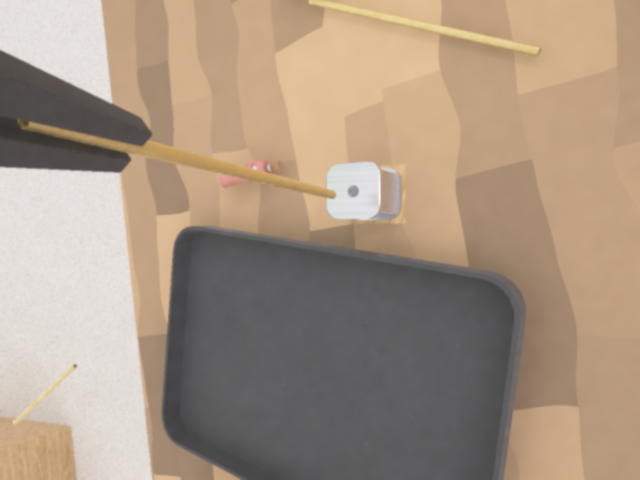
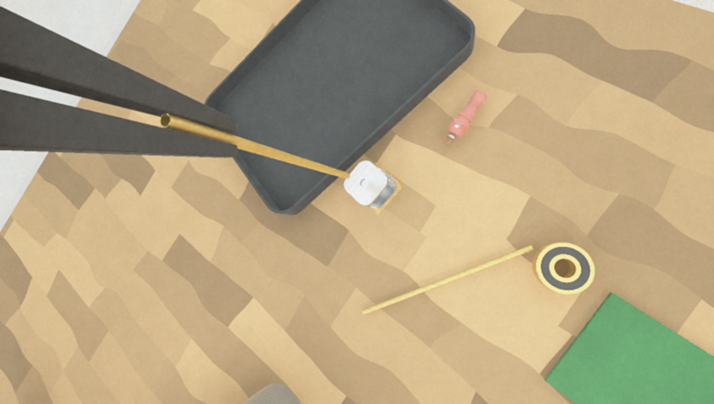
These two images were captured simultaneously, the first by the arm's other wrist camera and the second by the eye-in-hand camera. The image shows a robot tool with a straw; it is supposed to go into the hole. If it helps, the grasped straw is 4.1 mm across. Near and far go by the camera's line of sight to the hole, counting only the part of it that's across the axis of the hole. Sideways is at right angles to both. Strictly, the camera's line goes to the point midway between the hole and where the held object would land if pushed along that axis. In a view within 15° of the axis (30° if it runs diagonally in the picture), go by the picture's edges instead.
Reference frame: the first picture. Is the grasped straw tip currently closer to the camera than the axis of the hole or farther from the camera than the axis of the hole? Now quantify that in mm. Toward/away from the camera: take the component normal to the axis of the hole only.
closer, 1.9 mm
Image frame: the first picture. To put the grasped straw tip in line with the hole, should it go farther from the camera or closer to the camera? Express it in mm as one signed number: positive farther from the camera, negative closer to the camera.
1.9
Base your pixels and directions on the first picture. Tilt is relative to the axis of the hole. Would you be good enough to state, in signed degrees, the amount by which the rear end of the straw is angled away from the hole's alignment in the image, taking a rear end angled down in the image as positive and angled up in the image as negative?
-3°
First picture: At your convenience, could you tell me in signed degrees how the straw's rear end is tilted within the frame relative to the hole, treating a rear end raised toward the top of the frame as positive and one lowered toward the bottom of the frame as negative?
+3°
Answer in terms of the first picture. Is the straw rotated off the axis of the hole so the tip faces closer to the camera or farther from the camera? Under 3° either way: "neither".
neither
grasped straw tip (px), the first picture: [332, 194]
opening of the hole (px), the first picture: [353, 191]
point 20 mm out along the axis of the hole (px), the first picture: [335, 188]
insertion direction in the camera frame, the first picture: [0.48, -0.02, 0.88]
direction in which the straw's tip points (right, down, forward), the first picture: [0.44, 0.02, 0.90]
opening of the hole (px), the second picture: [363, 183]
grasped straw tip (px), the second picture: [347, 175]
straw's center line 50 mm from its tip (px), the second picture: [314, 165]
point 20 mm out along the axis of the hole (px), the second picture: [354, 178]
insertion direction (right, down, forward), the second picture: [0.34, 0.09, 0.94]
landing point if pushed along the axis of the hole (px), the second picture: [359, 181]
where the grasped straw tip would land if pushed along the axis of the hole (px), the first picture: [355, 197]
